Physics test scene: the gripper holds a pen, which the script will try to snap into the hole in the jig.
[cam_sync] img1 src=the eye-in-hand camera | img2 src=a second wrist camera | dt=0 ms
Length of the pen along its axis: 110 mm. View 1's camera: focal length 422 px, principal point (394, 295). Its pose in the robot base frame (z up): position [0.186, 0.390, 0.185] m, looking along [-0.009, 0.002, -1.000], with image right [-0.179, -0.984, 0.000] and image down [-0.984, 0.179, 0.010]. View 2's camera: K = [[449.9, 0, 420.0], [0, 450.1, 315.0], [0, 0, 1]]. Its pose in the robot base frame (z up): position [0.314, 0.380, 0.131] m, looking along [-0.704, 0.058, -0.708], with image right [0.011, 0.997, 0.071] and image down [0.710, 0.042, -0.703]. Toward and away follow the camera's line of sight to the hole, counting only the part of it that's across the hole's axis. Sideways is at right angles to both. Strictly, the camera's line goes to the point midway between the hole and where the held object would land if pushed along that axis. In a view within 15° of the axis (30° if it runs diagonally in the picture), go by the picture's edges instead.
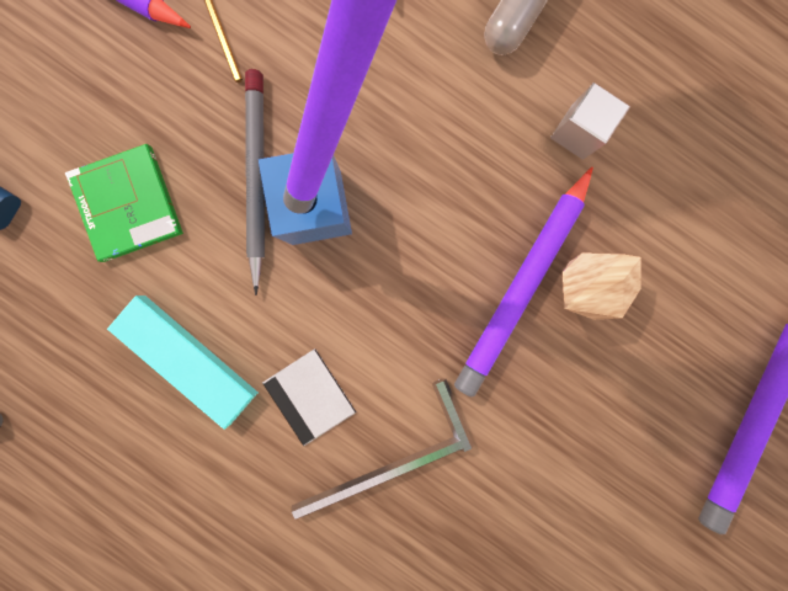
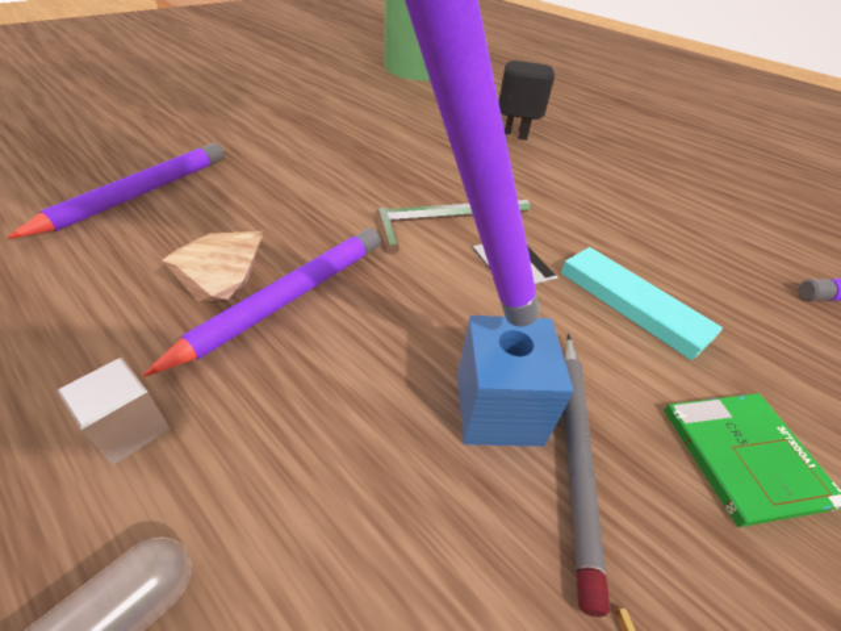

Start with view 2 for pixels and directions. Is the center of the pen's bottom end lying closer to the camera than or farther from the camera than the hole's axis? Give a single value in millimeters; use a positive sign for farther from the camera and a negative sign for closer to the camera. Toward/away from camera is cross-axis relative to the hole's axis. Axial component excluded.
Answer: 2.6
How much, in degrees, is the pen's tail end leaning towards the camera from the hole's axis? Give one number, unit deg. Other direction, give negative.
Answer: 18
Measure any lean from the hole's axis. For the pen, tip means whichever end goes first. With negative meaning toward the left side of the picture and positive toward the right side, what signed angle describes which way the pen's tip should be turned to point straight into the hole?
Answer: -17°
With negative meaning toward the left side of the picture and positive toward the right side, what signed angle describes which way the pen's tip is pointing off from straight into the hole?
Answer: +17°
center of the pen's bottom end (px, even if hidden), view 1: (297, 201)
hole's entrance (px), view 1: (302, 199)
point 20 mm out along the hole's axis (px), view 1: (289, 185)
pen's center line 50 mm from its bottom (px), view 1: (327, 109)
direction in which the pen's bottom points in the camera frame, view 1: [-0.35, 0.22, 0.91]
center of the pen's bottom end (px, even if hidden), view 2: (522, 313)
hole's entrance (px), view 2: (516, 343)
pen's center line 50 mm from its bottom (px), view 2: (488, 181)
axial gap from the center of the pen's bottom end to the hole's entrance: 9.7 mm
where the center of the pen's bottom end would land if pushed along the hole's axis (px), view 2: (515, 336)
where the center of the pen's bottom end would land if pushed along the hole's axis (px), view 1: (303, 206)
